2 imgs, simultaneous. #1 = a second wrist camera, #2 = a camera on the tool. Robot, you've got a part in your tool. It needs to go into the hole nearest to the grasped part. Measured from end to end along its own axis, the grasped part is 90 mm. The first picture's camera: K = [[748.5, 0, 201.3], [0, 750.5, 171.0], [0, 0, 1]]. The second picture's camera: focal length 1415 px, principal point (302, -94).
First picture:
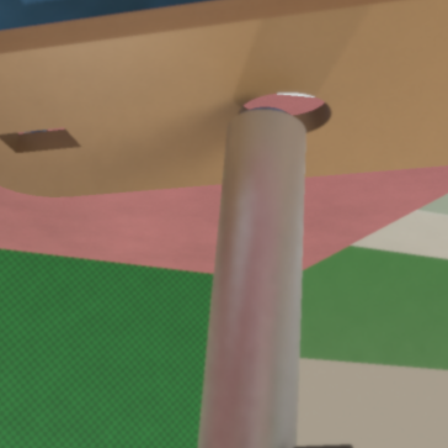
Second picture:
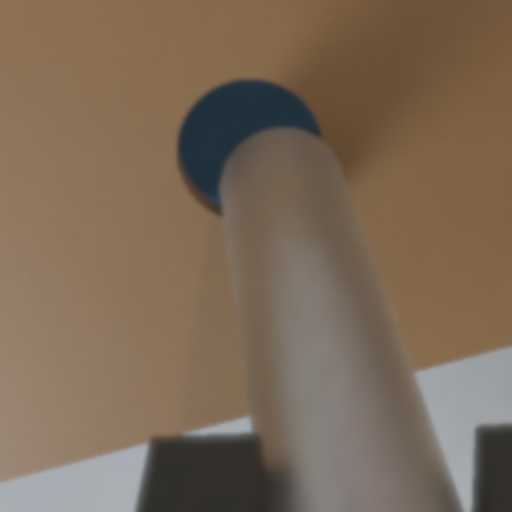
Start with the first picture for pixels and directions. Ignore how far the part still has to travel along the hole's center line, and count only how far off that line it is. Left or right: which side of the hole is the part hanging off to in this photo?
left
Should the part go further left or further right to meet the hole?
right
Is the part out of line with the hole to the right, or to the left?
left
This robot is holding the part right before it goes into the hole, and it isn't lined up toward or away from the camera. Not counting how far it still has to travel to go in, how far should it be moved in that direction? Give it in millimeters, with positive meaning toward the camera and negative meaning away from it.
-2.8 mm
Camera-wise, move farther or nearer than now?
Farther
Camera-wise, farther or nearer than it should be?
Nearer
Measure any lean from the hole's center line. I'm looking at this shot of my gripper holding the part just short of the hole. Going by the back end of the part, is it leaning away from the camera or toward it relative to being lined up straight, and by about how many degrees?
Toward the camera, 7°
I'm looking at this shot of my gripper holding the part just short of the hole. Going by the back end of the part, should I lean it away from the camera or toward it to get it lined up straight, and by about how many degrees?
Away from the camera, 7°
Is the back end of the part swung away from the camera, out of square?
No
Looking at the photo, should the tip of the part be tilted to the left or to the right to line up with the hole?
To the left.
